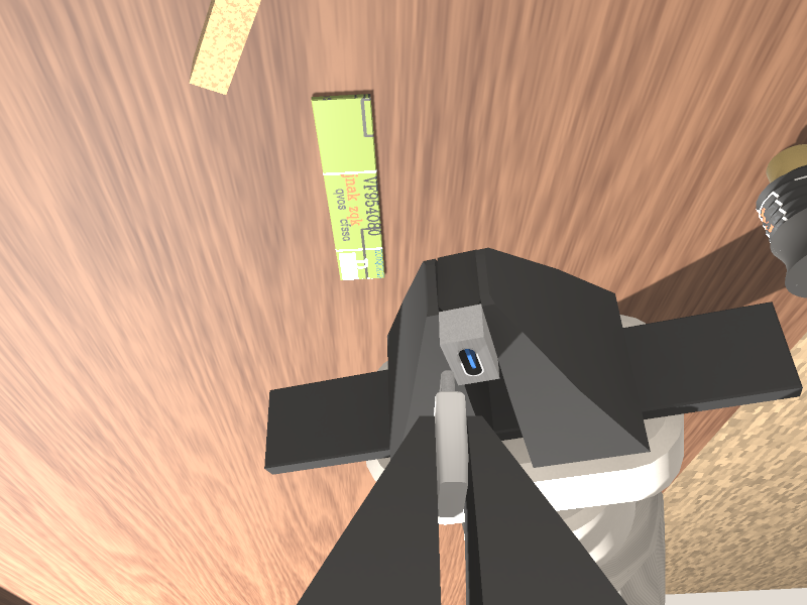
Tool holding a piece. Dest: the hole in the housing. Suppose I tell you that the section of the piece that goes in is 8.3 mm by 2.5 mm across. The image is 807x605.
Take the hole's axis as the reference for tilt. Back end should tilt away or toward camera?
away
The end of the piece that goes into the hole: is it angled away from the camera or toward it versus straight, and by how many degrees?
Away from the camera, 2°
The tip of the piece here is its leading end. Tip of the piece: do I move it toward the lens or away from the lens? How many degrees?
Toward the lens, 2°
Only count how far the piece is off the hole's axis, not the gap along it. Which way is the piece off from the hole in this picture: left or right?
left
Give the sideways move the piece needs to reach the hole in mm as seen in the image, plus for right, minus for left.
+5 mm
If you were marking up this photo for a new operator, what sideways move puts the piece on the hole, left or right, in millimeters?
Right, 5 mm
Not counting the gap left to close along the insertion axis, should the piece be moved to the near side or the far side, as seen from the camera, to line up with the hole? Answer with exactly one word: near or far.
near
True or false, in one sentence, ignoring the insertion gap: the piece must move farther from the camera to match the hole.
False, it must not move farther from the camera.
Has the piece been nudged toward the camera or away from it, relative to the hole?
Away from it
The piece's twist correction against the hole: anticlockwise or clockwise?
The twist correction is anticlockwise.
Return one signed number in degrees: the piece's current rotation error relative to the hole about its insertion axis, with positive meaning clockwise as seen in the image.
19
